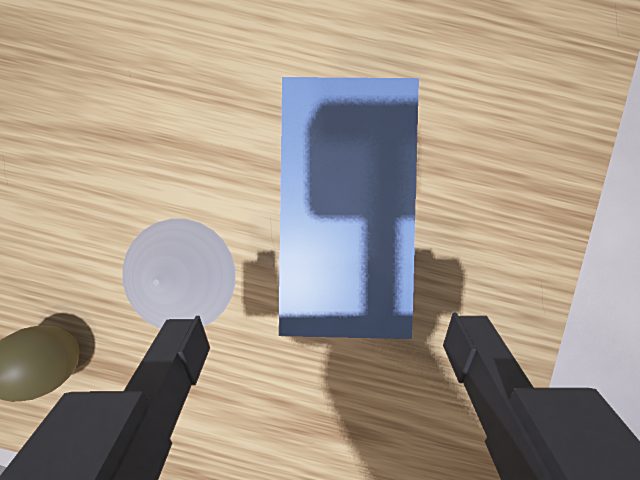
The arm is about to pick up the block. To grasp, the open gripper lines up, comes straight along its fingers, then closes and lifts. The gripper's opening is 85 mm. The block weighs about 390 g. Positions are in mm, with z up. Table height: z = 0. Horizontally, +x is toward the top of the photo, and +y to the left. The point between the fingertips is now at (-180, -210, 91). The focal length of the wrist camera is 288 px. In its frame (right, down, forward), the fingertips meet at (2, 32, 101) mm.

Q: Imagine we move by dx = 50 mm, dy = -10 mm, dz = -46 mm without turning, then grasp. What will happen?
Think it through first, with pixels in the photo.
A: Open fingertips: (260, 203) and (428, 200)
Their height above the table: 45 mm
Way in: clear.
The fingers overlap it by 24 mm from their tips.
Width at the pads: 60 mm
Once gripped, the pads press on it head-on.
Weight: about 390 g
Center of mass: (343, 213)
The pads can hold that.
Answer: It's held firmly, and lifts cleanly.

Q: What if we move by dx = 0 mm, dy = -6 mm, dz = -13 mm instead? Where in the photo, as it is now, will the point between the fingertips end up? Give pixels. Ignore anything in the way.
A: (339, 319)

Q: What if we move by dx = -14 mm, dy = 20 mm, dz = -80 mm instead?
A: (293, 308)
